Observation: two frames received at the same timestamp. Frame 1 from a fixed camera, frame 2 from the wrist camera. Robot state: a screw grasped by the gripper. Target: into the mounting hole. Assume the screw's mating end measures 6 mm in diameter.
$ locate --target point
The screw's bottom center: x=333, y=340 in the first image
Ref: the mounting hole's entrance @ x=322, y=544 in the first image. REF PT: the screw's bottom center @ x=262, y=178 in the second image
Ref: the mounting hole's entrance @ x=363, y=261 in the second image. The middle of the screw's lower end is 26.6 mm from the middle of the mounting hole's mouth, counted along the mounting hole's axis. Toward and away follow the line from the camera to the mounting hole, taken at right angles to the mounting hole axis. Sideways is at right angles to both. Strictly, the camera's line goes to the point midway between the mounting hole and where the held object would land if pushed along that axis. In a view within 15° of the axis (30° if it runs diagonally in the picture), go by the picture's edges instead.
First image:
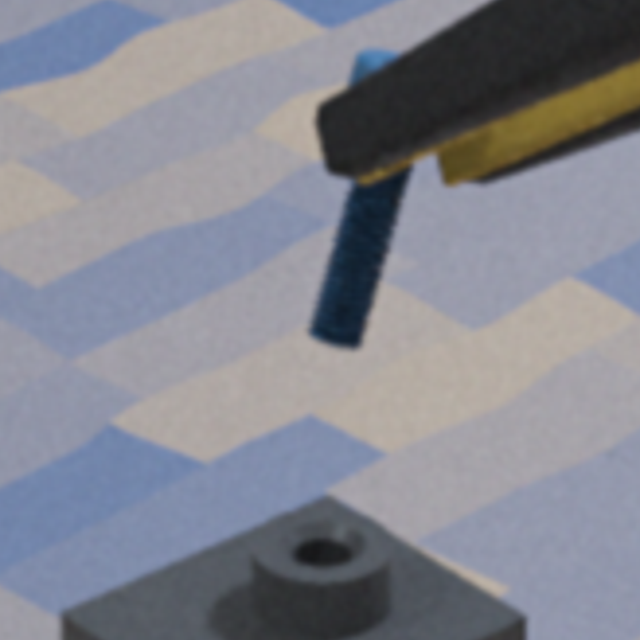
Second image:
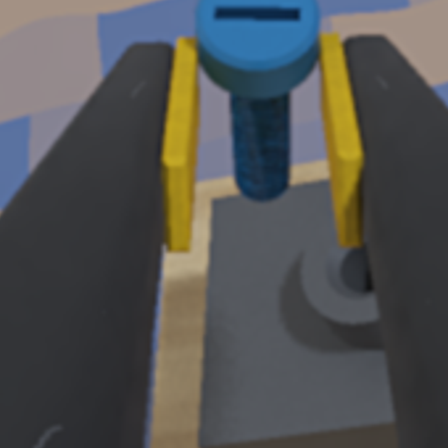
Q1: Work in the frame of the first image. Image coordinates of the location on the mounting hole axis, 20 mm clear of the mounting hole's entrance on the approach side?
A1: x=323, y=378
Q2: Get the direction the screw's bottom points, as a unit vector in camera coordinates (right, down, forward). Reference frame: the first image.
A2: [-0.29, 0.89, 0.34]
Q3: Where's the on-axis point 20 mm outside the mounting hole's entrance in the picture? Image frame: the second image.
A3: x=301, y=176
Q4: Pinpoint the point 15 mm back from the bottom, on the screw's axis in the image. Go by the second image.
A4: x=260, y=97
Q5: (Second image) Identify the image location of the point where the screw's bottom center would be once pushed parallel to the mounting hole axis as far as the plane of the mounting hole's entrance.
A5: x=348, y=292
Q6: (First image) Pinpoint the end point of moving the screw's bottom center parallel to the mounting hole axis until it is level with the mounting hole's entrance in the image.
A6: x=332, y=563
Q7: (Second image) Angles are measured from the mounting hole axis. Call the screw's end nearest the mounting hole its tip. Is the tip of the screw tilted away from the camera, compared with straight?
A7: Yes
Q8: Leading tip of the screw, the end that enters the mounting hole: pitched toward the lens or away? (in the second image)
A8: Away
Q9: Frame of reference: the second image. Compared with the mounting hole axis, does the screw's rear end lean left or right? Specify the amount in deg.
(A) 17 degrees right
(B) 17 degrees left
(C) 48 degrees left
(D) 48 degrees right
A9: A
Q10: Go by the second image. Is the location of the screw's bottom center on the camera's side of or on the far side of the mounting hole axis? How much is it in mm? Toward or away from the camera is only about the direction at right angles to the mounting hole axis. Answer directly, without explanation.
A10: 2.1 mm to the camera's side
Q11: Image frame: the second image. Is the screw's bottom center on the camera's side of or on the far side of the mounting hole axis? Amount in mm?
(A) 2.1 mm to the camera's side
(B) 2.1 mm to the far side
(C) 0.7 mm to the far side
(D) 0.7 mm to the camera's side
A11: A
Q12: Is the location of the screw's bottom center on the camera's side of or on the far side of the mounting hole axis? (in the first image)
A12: camera's side
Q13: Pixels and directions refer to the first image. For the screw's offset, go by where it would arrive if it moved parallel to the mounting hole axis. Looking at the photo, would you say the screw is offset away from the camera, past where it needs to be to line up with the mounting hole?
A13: No
